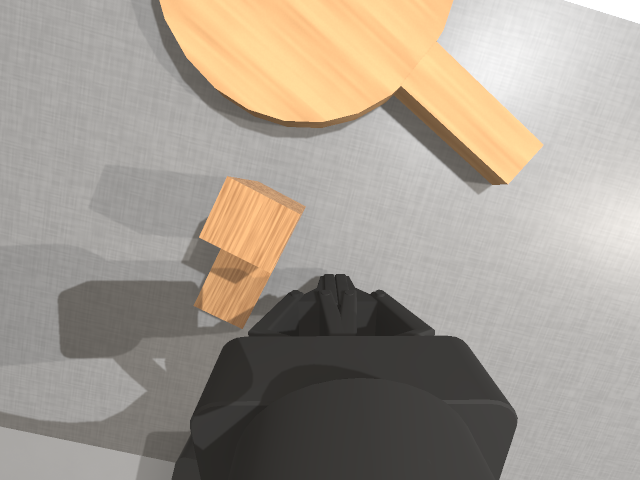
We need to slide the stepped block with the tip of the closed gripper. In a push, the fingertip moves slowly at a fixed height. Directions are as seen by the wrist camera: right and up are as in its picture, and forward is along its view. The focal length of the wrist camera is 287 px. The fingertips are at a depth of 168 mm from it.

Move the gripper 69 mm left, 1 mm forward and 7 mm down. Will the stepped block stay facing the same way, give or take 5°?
No.

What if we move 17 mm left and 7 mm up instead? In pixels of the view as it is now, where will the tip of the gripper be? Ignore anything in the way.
[305, 279]
